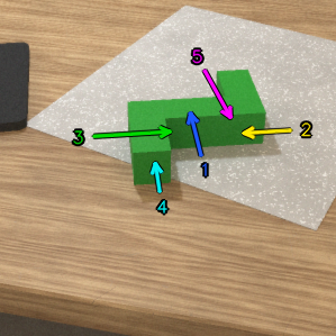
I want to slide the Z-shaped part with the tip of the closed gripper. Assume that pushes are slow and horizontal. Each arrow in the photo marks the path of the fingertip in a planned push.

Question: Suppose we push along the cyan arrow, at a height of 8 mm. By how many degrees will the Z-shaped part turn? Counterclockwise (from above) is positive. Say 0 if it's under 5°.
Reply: -10
